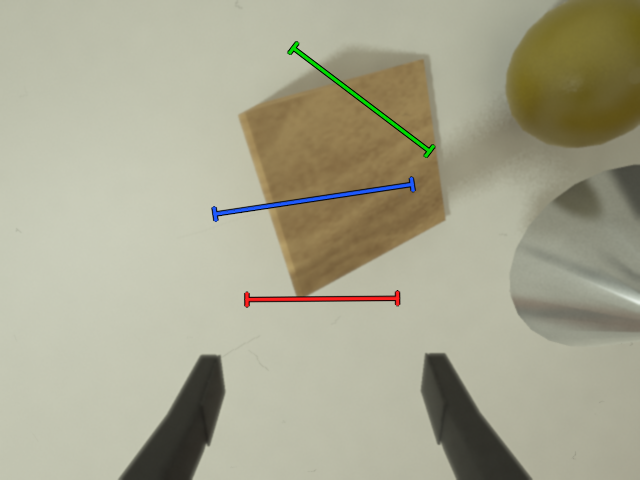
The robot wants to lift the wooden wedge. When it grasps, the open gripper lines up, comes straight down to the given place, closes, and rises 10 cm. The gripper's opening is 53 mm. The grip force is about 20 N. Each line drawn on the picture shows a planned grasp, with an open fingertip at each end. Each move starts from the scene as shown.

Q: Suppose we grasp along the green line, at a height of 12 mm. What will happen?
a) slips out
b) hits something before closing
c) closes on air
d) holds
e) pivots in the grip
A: a

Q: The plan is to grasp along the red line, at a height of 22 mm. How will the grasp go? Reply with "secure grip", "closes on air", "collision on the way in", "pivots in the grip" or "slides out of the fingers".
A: closes on air
